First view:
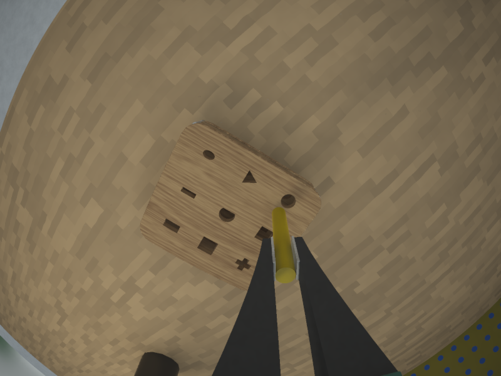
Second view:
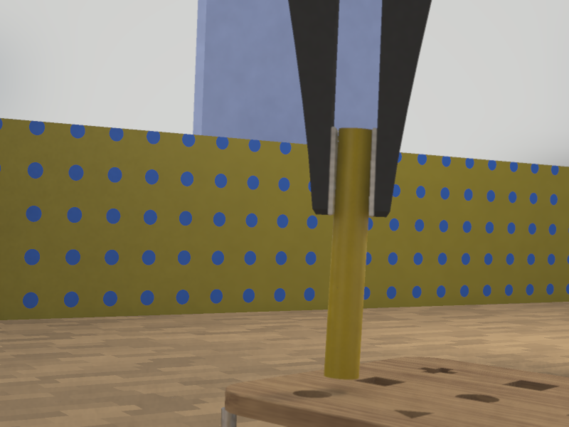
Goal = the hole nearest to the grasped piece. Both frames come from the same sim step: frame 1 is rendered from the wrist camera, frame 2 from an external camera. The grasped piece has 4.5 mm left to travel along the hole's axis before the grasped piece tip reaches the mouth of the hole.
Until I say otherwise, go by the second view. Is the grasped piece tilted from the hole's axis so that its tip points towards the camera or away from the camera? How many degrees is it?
towards, 1 deg
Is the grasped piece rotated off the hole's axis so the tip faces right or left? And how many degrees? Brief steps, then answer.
Tip at (341, 376)
50 mm back along its center line: (350, 220)
If it were straight, that would be at (347, 220)
The difference has a component of 3.4 px right
At about 3.13 px/mm, that's 3.4 / 3.13 = 1.1 mm
Its tail end leans asin(1.1 / 50) = 1° that way, so its tip points left
Answer: left, 1 deg
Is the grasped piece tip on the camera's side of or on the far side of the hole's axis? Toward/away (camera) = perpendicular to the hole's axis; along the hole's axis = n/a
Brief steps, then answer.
The second view: tip at (341, 376), hole at (312, 394)
The first view: tip at (278, 213), hole at (288, 201)
Let g be the gap along the axis, d the offset away from the second view's camera, and s the offset to the right in the second view
s ≈ 8.9 mm
In the second view it looks 5.9 mm out along the axis: 0.98 g + 0.18 d = 5.9
In the first view it looks 7.2 mm out along the axis: 0.38 g + 0.91 d - 0.19 s = 7.2
Solving: g = 4.6 mm, d = 7.9 mm
Answer: far side
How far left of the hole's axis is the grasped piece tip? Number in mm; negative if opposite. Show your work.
Tip at (341, 376), hole at (312, 394)
Gap along the axis ≈ 4.5 mm
Pushed straight in, it lands at (340, 390)
Its miss has a component of 28.1 px right
Scale that way ≈ 3.17 px/mm
Offset = 28.1 / 3.17 = 8.9 mm
Answer: -8.9
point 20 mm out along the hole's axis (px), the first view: (291, 211)
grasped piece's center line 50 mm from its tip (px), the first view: (282, 246)
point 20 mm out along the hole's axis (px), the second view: (315, 330)
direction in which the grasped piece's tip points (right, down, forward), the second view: [-0.06, 1.00, -0.01]
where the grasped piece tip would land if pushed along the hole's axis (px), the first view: (278, 211)
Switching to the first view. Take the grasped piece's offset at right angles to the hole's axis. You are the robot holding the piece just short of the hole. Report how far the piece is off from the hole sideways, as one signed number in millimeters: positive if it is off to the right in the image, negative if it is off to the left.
-9.9 mm
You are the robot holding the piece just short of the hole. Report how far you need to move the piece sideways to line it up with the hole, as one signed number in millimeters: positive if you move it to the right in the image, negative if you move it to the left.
+9.9 mm
